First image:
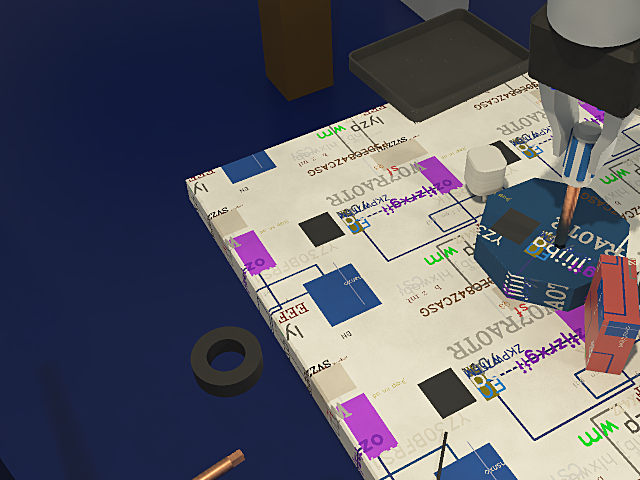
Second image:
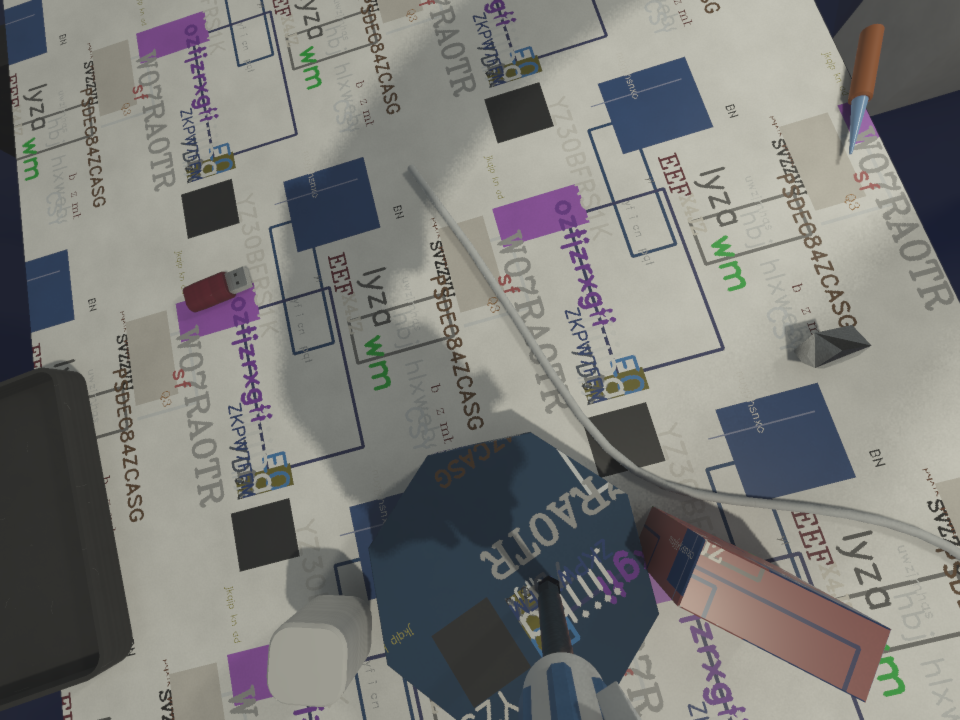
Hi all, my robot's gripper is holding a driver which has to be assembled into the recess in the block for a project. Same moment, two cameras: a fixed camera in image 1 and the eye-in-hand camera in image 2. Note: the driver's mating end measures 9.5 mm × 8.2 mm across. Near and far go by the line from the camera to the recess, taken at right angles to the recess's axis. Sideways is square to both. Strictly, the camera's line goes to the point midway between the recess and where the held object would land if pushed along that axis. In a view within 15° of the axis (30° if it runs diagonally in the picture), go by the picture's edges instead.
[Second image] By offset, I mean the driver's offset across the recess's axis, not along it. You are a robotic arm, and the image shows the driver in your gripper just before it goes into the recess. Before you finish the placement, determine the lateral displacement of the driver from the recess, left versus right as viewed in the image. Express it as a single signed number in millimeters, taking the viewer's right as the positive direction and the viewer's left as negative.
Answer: -0.8 mm

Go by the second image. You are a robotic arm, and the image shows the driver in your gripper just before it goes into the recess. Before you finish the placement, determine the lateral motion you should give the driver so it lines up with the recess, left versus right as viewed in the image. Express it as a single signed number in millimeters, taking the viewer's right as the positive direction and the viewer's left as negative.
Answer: +0.8 mm

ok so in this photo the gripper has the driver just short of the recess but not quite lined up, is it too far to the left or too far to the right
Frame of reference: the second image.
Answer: too far to the left
